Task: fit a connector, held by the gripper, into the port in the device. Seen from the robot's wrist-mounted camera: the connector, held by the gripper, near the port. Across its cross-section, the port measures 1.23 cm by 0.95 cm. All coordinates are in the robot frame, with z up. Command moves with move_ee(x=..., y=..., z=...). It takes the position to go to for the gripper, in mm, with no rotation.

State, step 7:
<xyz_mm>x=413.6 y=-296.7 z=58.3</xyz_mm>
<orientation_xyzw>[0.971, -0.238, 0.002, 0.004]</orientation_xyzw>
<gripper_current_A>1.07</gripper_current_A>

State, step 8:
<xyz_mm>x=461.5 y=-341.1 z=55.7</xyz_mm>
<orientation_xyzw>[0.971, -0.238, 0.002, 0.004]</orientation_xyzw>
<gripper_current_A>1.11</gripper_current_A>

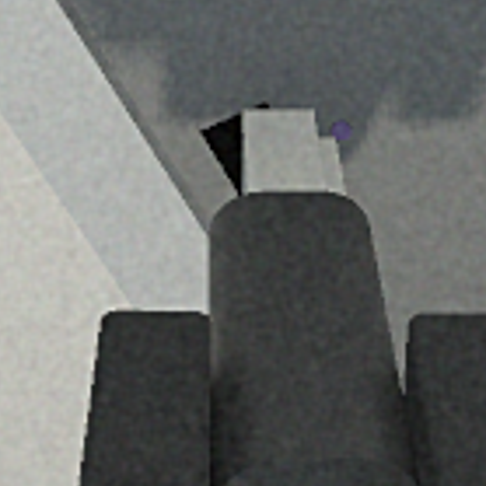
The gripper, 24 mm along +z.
move_ee(x=461.5, y=-341.1, z=79.7)
